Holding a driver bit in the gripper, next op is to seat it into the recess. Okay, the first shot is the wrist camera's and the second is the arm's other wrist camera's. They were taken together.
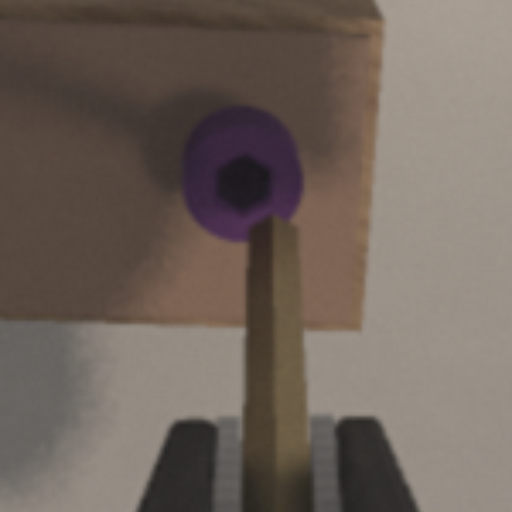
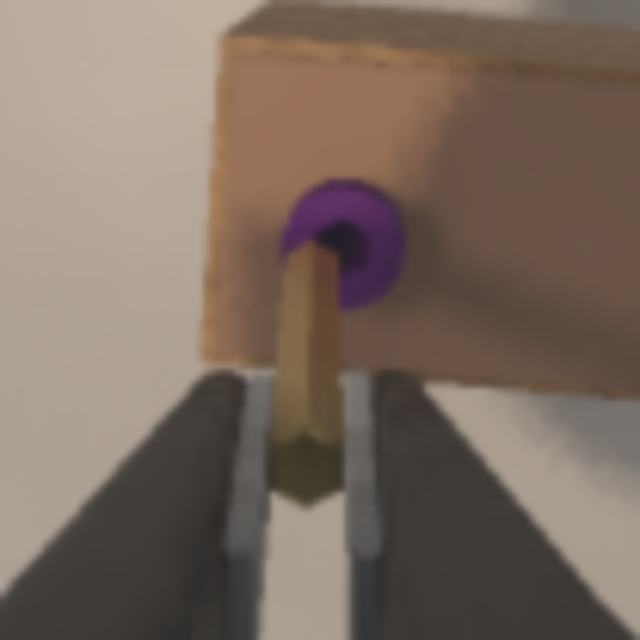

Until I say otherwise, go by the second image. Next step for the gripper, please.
Tilt the driver bit's rear end 3° to the left, pivoting on its leading end. Roll it 4° clockwise, as seen from its rear end. Move the driver bit 2.7 mm to the right and 1.0 mm toward the bottom of the picture. Then guide it straight in.
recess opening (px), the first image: (242, 184)
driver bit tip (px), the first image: (272, 239)
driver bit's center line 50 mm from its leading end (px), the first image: (276, 455)
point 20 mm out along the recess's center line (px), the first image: (249, 245)
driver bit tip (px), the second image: (311, 269)
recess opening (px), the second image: (342, 250)
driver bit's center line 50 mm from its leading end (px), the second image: (308, 399)
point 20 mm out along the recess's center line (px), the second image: (335, 287)
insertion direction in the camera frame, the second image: [0.05, -0.26, 0.96]
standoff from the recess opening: 15.9 mm
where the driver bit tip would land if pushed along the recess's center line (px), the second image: (319, 241)
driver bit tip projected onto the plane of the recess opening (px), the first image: (265, 192)
